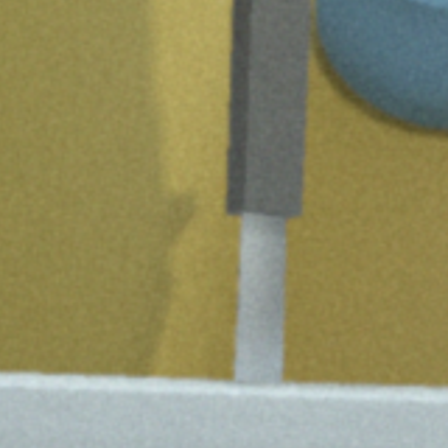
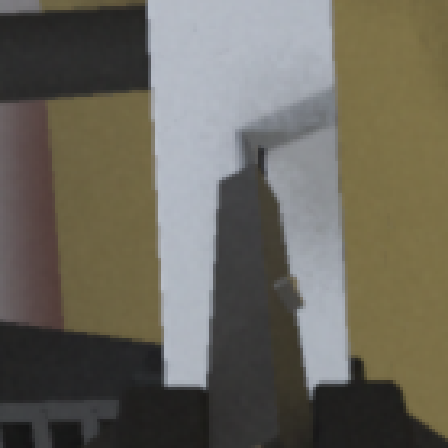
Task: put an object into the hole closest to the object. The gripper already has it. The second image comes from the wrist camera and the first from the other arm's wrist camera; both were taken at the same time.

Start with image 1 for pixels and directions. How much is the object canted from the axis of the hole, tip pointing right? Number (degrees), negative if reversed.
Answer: -3
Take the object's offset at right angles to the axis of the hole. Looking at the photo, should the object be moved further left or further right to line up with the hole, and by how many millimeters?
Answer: Further right, 2.7 mm
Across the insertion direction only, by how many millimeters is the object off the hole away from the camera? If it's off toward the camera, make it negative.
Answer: -1.5 mm
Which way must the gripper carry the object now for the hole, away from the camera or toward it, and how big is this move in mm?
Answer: Away from the camera, 1.5 mm.
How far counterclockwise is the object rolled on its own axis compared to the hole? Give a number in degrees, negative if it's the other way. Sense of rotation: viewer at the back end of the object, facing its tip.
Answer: 27
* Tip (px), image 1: (257, 382)
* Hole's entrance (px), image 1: (291, 385)
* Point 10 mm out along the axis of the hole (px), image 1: (288, 255)
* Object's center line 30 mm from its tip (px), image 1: (270, 19)
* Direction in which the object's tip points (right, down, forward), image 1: [-0.07, 0.93, -0.36]
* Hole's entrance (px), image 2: (262, 164)
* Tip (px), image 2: (246, 143)
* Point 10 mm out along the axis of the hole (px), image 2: (264, 198)
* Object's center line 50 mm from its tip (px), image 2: (260, 417)
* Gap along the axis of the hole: 0.2 mm
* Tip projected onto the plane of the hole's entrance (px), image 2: (246, 142)
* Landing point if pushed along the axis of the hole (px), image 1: (257, 385)
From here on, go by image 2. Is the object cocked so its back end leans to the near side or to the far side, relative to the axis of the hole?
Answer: Far side
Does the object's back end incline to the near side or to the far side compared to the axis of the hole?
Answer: Far side
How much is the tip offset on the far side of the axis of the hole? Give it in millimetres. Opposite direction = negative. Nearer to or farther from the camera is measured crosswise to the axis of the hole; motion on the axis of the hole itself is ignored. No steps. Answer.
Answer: -2.6
